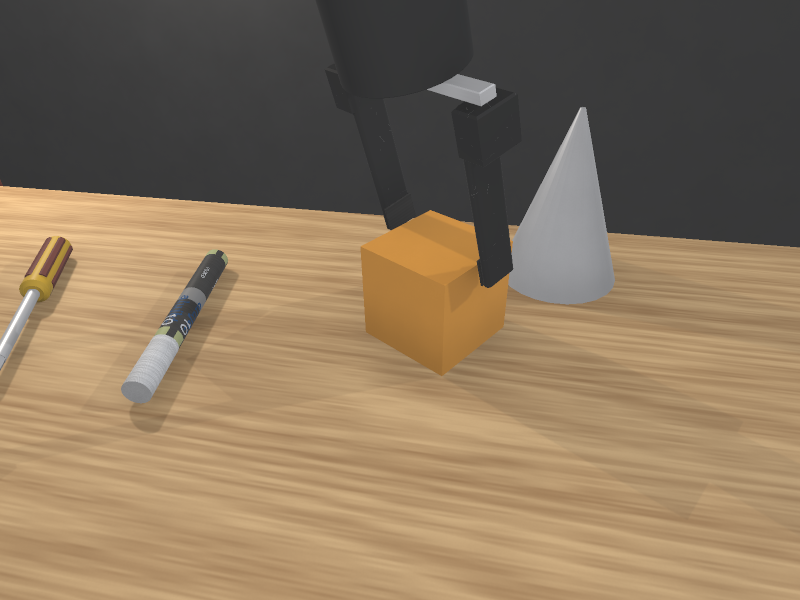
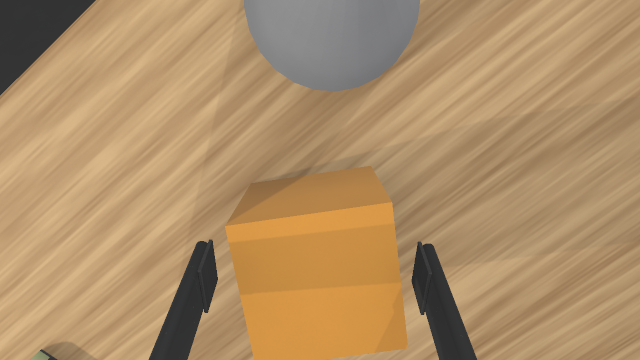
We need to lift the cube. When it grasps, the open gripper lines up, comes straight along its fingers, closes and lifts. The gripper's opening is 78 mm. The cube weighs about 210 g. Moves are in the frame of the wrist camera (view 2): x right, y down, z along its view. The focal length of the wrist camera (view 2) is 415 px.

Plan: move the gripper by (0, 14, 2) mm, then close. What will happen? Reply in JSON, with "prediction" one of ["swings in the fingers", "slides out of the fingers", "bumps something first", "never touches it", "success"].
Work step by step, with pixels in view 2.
Open fingertips: (216, 293) and (413, 295)
Their height above the table: 56 mm
Way in: clear.
The fingers overlap it by 8 mm from their tips.
Width at the pads: 64 mm
Once gripped, the pads press on it about 10° from head-on.
Weight: about 210 g
Center of mass: (319, 255)
The pads can hold that.
Answer: {"prediction": "success"}
